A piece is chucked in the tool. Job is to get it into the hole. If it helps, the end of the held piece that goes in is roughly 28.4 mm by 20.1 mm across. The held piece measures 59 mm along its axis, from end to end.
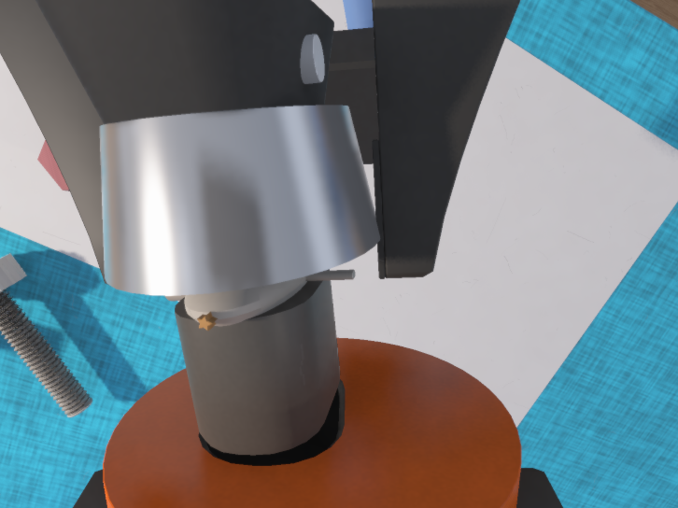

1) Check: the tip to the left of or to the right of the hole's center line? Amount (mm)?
0.3 mm left

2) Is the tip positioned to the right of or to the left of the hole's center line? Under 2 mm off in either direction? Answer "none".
none

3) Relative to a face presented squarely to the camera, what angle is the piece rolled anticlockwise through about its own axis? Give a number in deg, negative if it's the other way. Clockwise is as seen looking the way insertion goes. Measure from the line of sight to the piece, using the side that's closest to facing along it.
-22.4

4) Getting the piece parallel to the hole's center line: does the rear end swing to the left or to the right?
Right

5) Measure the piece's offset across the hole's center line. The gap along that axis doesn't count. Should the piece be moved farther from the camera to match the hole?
Yes

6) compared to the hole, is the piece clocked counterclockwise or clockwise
clockwise

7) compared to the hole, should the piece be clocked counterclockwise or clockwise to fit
counterclockwise

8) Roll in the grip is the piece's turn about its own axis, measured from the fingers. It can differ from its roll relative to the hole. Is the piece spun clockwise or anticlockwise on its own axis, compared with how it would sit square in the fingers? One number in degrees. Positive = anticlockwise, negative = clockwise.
0.0

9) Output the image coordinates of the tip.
x=275, y=403

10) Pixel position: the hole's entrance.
x=277, y=406

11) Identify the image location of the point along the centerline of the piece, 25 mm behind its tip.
x=254, y=259

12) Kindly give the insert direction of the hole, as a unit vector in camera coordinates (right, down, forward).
[0.00, 0.96, 0.29]

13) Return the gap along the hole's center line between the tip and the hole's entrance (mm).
1.8

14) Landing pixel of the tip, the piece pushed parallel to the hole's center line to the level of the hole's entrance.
x=276, y=412

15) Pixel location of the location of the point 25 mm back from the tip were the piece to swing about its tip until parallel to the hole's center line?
x=268, y=258

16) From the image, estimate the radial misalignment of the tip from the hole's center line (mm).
2.1
